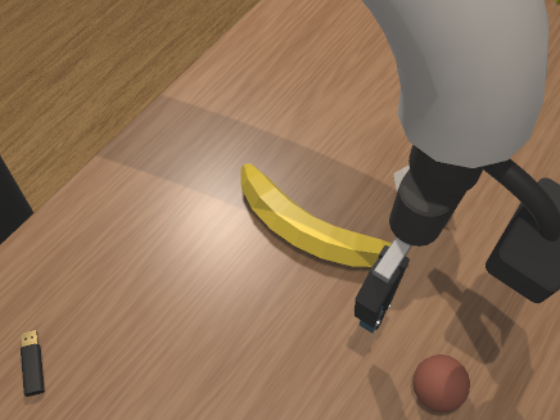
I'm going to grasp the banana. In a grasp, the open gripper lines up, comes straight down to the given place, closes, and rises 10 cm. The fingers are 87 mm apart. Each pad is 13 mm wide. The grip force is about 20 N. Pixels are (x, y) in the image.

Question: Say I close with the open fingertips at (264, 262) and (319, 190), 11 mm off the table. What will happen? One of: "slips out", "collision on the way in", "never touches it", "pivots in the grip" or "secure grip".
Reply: secure grip
